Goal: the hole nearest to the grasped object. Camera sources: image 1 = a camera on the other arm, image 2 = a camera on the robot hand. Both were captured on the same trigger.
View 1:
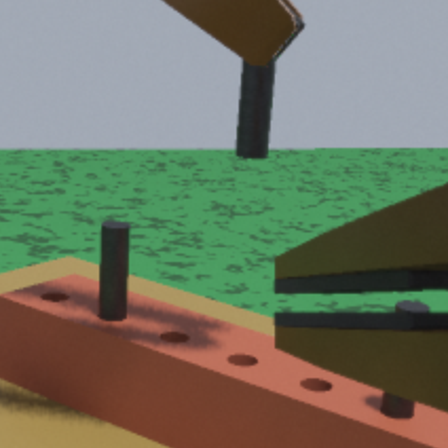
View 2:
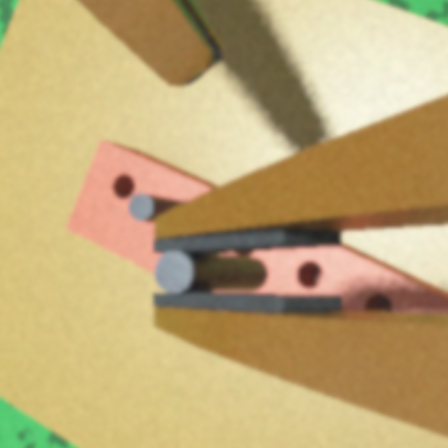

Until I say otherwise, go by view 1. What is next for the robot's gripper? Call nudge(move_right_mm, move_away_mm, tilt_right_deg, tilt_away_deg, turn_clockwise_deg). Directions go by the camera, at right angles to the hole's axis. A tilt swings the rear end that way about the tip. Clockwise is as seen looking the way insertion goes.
nudge(1.7, -0.4, 0, 0, 0)
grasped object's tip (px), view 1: x=251, y=156
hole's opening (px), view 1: x=242, y=360
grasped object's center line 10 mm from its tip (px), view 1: x=255, y=102
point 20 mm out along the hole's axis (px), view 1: x=250, y=266
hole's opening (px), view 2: x=309, y=274
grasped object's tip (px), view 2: x=251, y=274
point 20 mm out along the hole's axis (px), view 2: x=281, y=274
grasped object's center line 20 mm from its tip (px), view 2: x=207, y=272
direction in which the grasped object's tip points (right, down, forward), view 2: [0.43, 0.00, 0.90]
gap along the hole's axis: 41.6 mm
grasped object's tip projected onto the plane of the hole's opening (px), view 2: x=317, y=275
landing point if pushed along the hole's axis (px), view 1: x=234, y=358
